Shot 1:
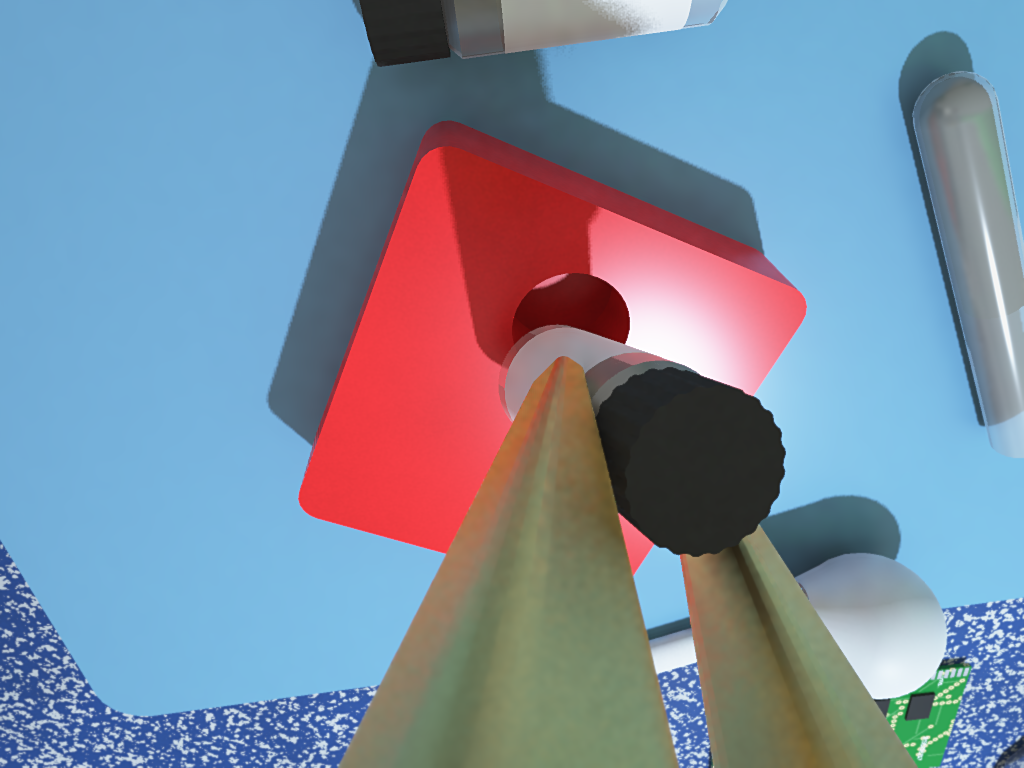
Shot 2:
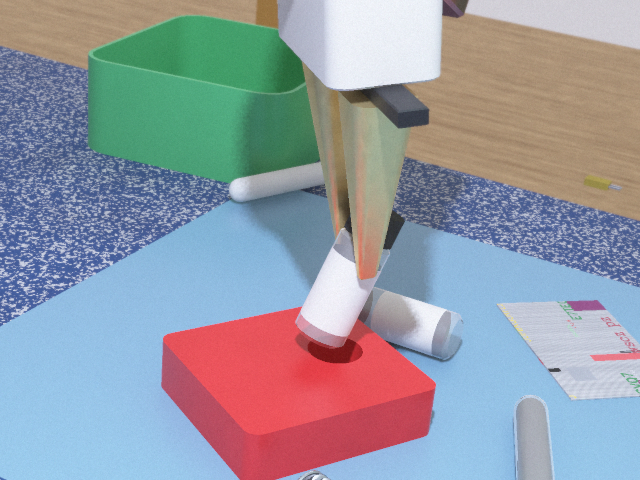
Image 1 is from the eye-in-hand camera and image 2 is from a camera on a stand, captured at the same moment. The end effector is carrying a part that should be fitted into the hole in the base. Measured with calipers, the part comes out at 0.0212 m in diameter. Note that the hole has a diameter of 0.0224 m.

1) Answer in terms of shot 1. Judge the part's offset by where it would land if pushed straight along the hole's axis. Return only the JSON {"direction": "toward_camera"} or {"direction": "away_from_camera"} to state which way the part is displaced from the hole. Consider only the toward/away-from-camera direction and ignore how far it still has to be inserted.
{"direction": "away_from_camera"}

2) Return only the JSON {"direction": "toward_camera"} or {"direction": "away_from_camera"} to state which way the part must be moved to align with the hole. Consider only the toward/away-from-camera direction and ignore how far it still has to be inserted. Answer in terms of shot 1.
{"direction": "toward_camera"}

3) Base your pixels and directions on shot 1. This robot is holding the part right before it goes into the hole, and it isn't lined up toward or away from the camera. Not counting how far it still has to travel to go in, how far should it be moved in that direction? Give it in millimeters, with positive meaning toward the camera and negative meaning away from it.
+5.8 mm

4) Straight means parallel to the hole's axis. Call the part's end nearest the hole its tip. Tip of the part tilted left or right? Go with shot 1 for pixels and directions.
Left

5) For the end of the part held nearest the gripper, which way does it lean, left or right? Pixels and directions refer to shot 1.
right

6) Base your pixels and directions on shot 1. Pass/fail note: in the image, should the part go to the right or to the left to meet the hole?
To the right

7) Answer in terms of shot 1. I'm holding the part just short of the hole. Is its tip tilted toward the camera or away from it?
Away from the camera.

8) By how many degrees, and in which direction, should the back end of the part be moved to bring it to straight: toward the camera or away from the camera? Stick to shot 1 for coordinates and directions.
15.3°, away from the camera
